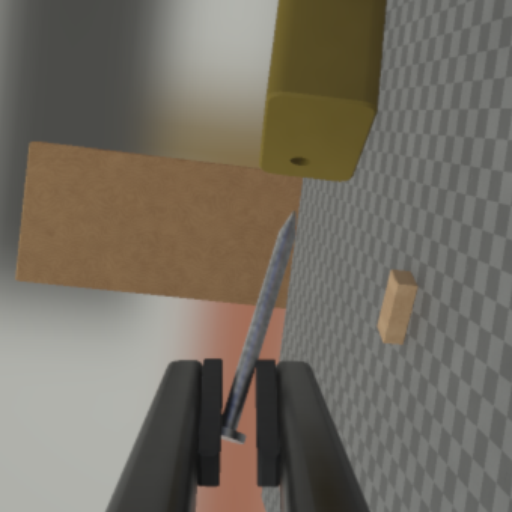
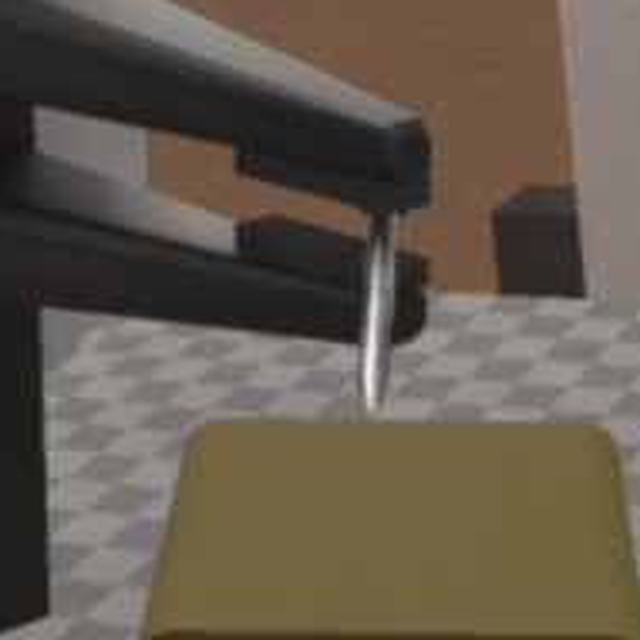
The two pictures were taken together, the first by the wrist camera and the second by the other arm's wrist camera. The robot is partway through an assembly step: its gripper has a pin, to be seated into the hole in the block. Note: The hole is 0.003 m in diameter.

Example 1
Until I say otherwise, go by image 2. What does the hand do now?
Swing the pin's rear end 10 deg further from the camera, pivoting on its tip. Shift the pin 9.1 mm to the right. Then guide it straight in.
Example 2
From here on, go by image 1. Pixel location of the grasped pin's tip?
(294, 211)
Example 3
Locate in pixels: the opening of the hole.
(300, 161)
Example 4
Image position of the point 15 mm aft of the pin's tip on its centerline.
(260, 322)
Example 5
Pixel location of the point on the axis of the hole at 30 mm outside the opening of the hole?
(276, 374)
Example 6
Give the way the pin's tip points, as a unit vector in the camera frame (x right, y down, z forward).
[0.30, -0.90, 0.31]
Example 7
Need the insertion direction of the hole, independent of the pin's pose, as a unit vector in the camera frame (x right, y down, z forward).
[0.12, -0.94, 0.33]
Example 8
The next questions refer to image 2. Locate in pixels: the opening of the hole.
(513, 502)
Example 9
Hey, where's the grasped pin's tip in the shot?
(370, 415)
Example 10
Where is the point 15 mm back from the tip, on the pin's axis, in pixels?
(378, 291)
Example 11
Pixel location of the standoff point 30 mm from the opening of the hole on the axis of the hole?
(500, 305)
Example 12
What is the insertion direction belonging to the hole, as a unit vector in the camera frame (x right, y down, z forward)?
[-0.02, 0.40, -0.92]
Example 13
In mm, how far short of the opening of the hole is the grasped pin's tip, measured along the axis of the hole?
10.7 mm
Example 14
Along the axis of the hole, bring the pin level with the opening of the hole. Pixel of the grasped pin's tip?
(364, 494)
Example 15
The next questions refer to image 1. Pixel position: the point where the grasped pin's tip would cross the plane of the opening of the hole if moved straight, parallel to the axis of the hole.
(302, 134)
